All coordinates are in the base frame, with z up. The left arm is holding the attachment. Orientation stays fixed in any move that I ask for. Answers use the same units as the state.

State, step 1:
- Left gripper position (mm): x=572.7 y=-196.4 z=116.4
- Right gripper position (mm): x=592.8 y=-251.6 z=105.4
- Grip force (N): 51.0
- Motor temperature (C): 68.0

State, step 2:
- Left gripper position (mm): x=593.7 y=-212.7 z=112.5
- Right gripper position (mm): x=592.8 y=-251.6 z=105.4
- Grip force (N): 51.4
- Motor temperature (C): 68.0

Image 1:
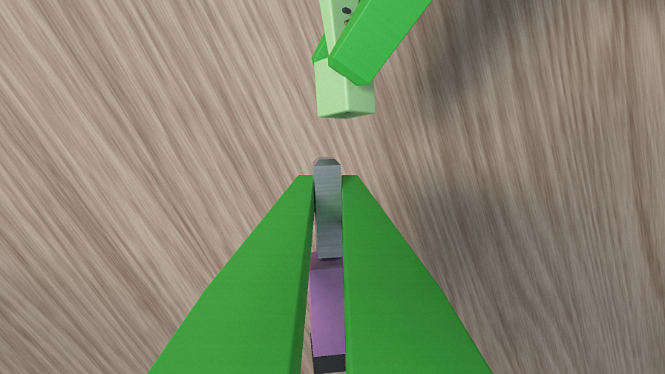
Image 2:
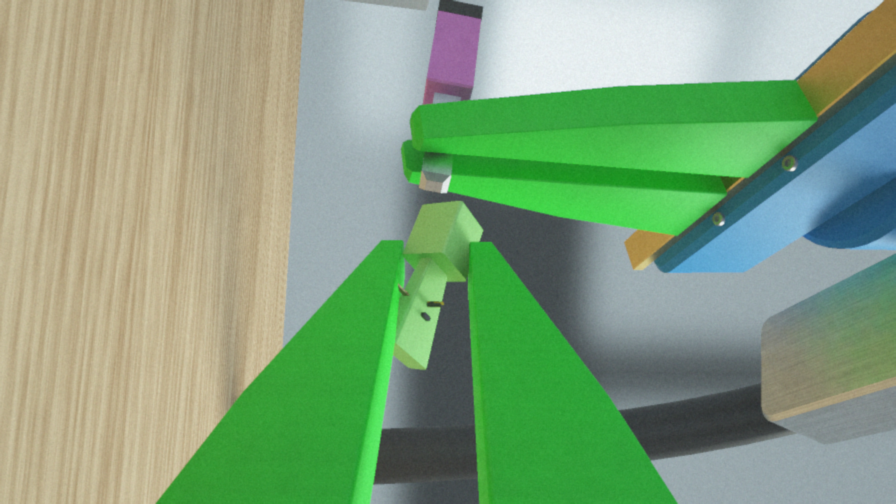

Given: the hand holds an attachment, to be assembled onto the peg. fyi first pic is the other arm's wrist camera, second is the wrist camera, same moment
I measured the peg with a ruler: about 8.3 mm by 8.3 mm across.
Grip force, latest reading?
51.4 N
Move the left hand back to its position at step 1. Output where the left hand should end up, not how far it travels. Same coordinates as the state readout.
x=572.7 y=-196.4 z=116.4
